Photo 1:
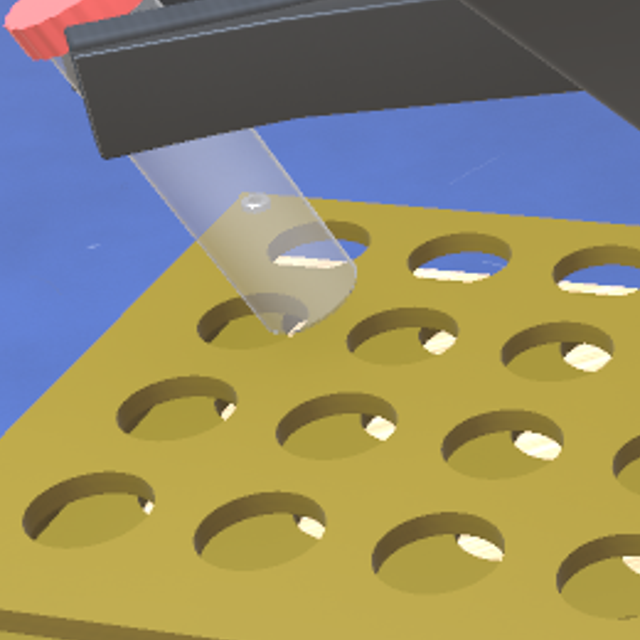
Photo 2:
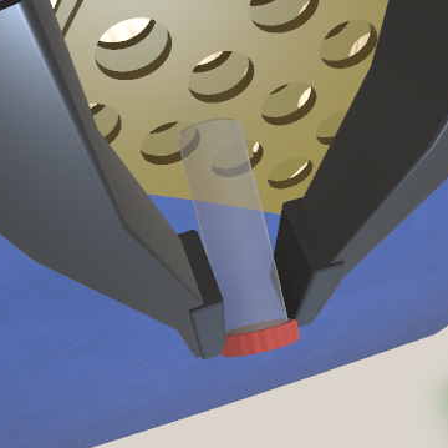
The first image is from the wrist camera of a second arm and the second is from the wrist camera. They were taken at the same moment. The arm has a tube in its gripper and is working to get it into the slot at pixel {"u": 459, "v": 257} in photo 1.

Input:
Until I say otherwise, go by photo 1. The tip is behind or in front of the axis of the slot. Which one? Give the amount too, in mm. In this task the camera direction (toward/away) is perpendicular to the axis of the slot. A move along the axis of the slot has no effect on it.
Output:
In front, 20.9 mm
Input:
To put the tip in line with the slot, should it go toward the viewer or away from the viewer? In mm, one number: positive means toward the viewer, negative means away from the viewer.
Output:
-20.9
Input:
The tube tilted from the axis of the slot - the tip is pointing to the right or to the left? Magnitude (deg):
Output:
Right, 24 deg
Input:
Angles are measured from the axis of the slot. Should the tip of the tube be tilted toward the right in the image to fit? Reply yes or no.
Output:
no
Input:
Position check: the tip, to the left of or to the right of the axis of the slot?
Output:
Left
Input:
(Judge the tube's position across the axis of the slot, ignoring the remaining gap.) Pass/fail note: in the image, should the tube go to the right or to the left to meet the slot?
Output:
To the right
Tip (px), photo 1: (314, 300)
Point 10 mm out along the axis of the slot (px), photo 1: (453, 209)
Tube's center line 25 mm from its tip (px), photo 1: (227, 188)
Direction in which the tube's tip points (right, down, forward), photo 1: [0.42, 0.69, 0.59]
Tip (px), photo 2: (208, 129)
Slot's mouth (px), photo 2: (133, 50)
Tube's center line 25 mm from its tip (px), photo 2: (228, 209)
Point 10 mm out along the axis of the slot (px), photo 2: (143, 71)
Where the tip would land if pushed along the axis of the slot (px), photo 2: (200, 114)
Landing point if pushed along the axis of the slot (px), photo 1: (320, 334)
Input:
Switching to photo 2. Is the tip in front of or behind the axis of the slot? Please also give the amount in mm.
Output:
Behind, 32.4 mm
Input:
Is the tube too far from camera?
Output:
Yes
